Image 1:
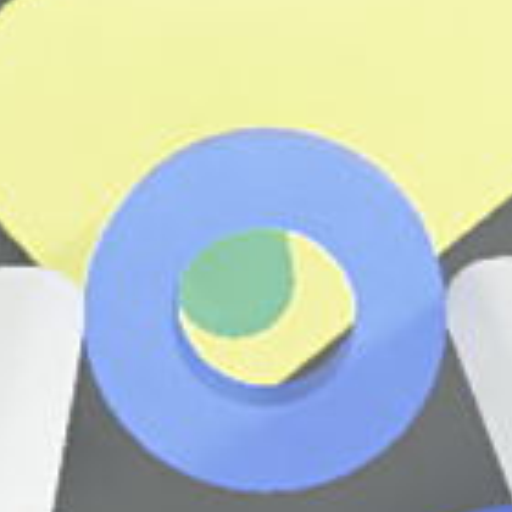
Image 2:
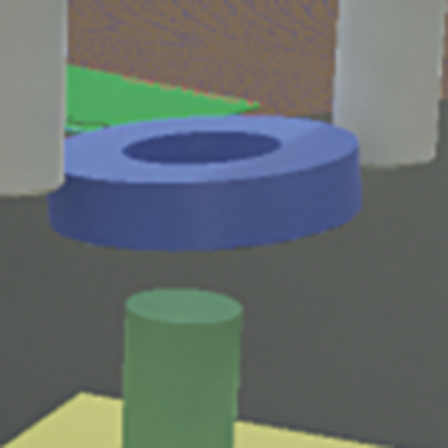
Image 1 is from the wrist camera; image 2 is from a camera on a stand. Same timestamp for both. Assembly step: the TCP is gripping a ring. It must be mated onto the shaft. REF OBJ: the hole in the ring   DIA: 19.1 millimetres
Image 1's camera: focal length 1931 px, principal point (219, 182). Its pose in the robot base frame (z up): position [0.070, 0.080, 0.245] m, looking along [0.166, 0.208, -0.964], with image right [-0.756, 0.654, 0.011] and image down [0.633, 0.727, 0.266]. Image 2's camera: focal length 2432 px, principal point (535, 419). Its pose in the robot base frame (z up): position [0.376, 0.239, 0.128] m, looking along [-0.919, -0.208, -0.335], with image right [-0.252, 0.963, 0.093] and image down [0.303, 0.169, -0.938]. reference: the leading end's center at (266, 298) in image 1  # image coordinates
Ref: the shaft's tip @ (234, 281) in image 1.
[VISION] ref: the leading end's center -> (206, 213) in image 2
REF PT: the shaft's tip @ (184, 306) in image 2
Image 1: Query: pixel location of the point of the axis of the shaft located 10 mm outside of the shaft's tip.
(235, 310)
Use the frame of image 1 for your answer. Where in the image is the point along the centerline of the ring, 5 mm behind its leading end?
(264, 310)
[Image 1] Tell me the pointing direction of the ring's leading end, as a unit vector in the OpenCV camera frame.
[0.07, -0.19, 0.98]
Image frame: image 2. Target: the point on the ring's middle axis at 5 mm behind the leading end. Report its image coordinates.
(203, 172)
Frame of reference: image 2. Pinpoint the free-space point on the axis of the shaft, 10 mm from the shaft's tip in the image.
(188, 226)
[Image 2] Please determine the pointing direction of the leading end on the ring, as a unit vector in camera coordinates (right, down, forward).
[0.02, 0.95, 0.32]
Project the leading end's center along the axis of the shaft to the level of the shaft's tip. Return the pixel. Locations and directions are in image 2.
(202, 299)
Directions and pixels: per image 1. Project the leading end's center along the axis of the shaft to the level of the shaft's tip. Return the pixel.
(263, 267)
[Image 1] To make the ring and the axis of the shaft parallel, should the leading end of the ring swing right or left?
Left
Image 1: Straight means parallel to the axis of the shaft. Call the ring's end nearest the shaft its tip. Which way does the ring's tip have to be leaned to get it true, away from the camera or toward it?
Toward
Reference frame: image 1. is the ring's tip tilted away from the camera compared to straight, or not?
yes
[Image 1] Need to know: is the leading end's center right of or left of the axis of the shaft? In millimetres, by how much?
Right, 3.4 mm
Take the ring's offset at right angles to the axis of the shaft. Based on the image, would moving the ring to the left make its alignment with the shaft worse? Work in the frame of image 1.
No
